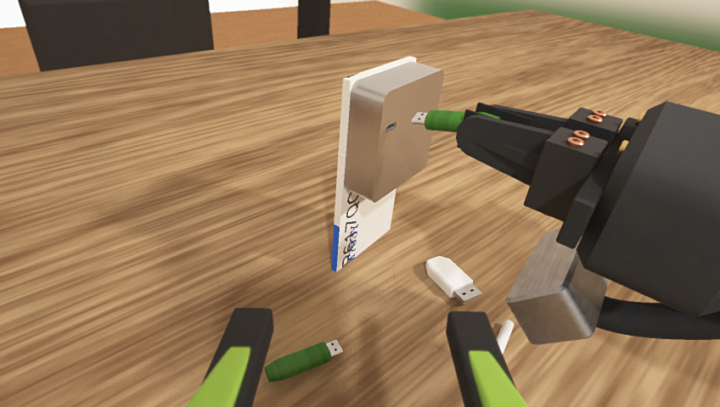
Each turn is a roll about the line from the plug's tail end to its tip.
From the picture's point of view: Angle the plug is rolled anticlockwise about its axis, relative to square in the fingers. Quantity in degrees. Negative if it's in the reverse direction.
18
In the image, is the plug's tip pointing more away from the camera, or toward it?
away
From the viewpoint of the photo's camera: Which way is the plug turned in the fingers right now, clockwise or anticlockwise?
anticlockwise
